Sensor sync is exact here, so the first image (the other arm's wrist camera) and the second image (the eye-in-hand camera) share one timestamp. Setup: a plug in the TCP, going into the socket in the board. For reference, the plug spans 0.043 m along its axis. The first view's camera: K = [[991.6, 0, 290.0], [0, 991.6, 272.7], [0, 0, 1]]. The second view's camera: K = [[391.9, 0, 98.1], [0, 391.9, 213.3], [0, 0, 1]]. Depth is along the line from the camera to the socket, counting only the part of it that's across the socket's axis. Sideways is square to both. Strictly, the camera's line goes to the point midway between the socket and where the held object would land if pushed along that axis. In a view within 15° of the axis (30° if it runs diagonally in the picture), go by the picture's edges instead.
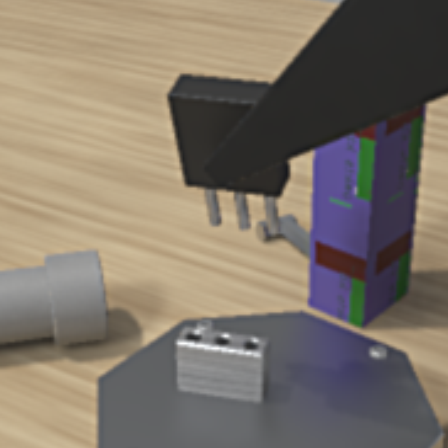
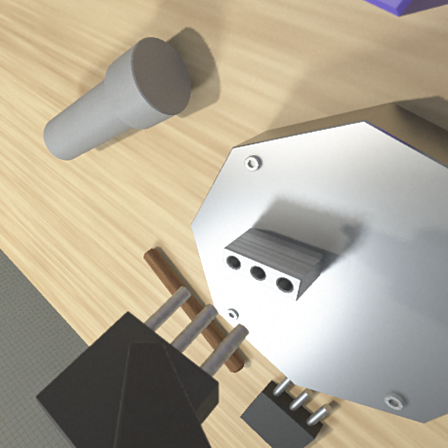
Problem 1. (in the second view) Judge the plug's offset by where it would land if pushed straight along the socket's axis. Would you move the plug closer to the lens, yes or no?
No

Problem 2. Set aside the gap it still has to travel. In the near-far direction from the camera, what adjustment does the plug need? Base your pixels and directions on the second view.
Move it farther from the camera.

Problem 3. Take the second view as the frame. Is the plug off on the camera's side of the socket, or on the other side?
the camera's side

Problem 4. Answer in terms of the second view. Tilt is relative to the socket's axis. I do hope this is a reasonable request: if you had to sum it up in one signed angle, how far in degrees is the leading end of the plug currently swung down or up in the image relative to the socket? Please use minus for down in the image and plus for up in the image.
+4°

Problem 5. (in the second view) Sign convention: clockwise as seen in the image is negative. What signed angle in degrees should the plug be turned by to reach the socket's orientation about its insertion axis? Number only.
4

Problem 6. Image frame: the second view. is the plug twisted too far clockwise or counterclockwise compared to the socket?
clockwise

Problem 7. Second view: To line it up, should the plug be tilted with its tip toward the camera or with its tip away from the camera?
Tilt it 14° with its tip away from the camera.

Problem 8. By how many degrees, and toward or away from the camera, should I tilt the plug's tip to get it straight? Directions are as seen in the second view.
14 degrees, away from the camera.

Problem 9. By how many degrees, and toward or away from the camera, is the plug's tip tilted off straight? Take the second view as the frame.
14 degrees, toward the camera.

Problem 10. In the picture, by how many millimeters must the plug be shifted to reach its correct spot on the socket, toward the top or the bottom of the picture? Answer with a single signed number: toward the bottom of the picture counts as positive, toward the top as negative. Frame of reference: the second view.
+1 mm

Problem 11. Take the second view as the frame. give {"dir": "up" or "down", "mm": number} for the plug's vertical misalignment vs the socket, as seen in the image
{"dir": "up", "mm": 1}

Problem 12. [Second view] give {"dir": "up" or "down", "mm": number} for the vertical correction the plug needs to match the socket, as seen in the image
{"dir": "down", "mm": 1}
